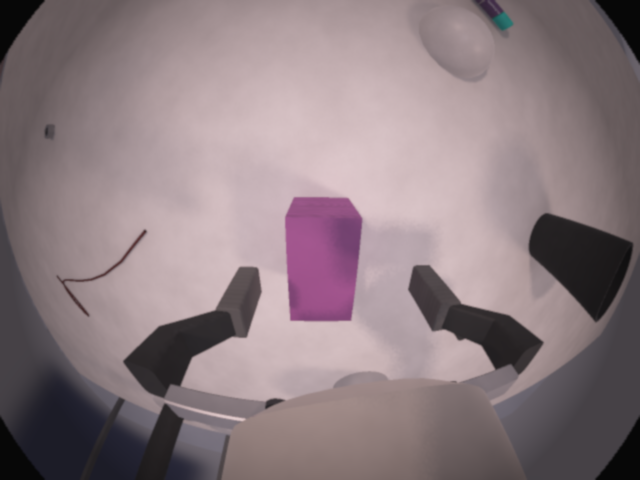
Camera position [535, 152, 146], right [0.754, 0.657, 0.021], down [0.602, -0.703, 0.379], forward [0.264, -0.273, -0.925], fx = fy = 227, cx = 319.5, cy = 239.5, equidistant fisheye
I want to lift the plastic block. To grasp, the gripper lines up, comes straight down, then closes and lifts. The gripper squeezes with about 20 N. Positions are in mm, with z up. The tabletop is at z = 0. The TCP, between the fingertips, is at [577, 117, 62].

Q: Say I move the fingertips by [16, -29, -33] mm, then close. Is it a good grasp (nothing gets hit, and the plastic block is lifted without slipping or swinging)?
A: Yes

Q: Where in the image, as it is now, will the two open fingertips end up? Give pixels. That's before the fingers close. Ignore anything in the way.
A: [267, 294] and [373, 294]

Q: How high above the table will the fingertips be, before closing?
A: 29 mm

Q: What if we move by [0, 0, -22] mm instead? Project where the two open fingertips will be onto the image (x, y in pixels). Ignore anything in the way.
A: [269, 258] and [395, 257]

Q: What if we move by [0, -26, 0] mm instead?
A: [233, 311] and [371, 312]
